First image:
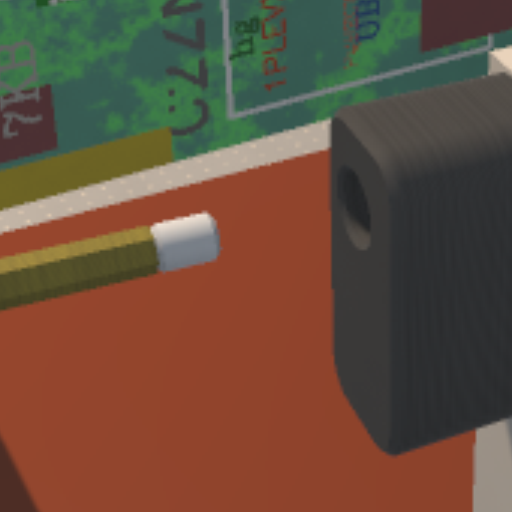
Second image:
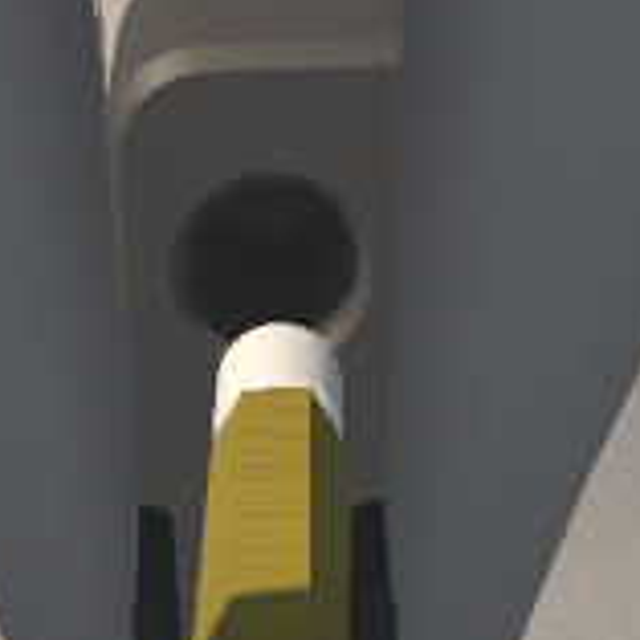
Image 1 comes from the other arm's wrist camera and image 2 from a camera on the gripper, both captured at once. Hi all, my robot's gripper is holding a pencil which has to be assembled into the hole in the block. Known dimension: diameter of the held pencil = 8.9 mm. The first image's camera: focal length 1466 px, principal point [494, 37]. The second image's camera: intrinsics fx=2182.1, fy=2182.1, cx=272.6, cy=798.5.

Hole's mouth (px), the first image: [353, 207]
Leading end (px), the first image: [215, 235]
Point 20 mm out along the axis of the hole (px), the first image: [253, 232]
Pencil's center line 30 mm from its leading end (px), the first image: [47, 273]
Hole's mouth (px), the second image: [271, 273]
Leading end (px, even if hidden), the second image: [279, 377]
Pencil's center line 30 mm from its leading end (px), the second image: [273, 565]
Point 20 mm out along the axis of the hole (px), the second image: [277, 360]
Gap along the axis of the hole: 27.3 mm
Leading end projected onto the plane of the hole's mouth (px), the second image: [271, 255]
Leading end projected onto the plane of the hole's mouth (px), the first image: [353, 201]
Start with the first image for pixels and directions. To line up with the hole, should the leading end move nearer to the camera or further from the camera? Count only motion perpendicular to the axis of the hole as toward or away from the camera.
Further
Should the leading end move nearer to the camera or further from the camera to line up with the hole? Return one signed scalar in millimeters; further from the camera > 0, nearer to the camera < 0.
+0.9
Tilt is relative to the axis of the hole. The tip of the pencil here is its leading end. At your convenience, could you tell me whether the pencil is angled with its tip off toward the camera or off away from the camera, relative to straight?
Toward
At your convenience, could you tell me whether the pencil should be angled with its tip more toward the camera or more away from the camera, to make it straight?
Away
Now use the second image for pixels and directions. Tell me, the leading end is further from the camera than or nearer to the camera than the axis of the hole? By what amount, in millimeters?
Nearer, 1.5 mm
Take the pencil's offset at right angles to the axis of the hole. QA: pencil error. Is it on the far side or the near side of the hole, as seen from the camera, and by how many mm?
Near side, 1.5 mm
